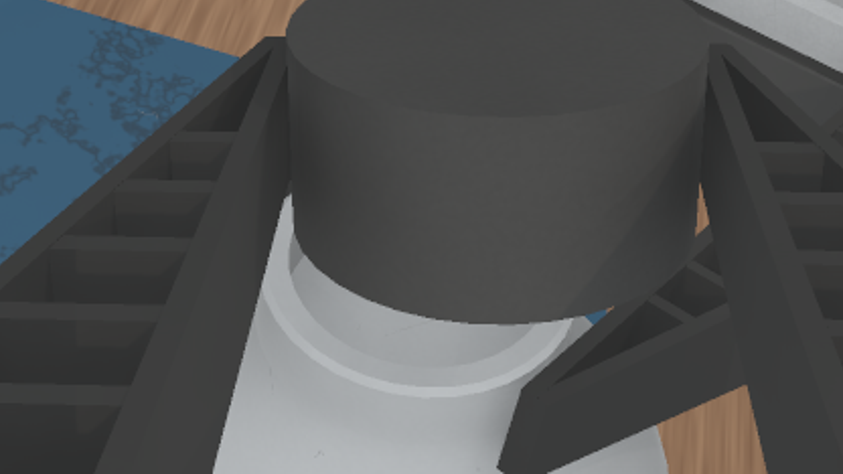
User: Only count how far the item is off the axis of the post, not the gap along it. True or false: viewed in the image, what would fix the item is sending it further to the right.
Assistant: False
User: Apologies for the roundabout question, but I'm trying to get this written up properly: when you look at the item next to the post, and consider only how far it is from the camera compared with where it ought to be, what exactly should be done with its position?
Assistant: Move it farther from the camera
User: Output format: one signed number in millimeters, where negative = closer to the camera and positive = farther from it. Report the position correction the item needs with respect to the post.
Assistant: 8
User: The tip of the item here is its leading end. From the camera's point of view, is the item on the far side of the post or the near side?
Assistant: The near side
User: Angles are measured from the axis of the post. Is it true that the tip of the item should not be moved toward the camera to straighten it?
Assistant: Yes
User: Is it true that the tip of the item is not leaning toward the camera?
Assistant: No
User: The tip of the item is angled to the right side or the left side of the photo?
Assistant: It is angled to the right side.
